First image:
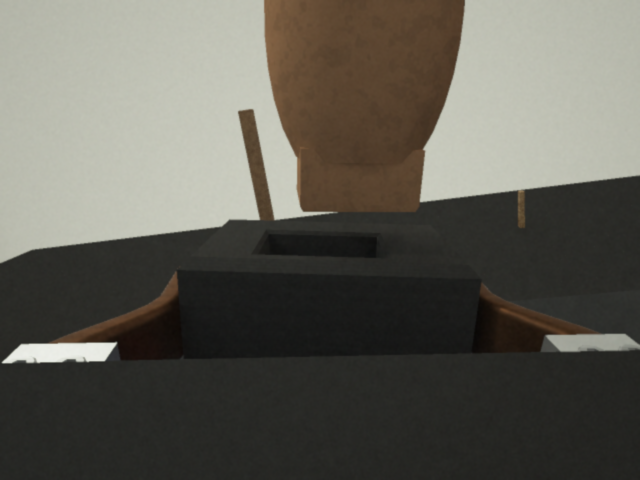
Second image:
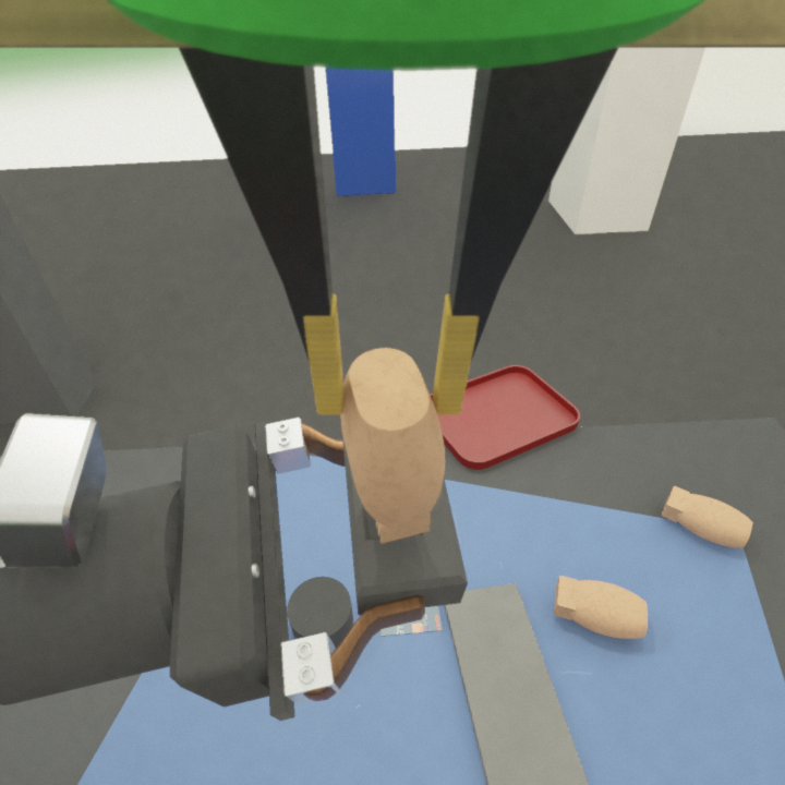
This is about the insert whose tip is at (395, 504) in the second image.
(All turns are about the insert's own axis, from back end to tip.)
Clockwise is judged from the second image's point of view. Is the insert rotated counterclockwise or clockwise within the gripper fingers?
Counterclockwise

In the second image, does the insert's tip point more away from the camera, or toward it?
Away

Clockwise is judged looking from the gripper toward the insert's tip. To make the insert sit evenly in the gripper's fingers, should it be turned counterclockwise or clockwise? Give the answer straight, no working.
Clockwise
